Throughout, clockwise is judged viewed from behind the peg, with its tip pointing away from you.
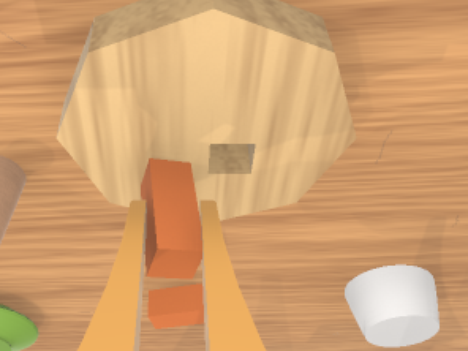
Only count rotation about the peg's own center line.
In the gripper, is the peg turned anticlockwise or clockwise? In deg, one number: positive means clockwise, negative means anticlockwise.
15
